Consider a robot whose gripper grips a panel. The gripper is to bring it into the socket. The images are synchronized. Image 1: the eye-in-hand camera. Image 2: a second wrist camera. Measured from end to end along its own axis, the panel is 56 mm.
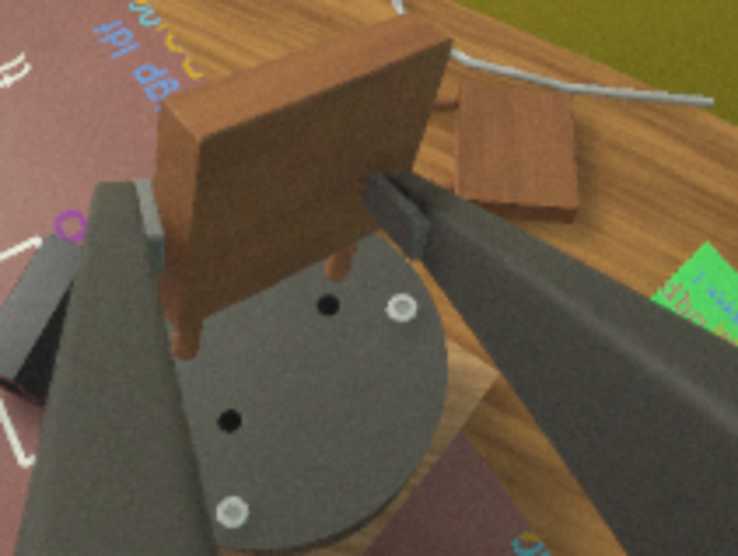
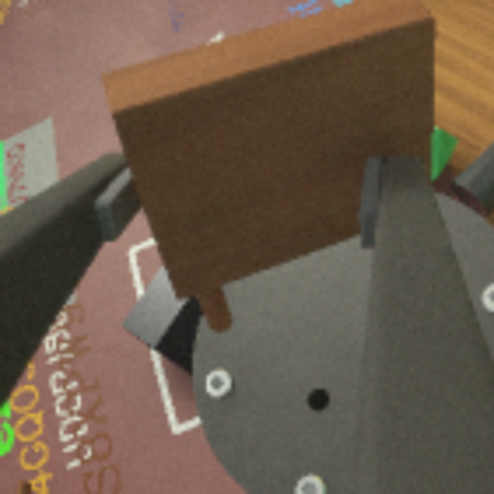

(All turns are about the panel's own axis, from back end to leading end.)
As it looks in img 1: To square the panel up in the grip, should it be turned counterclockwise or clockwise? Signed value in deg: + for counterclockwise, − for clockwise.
-27
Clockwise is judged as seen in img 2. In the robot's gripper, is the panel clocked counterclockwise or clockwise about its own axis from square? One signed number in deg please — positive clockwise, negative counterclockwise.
-27
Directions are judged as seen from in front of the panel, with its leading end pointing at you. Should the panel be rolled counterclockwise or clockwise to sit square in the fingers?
Counterclockwise
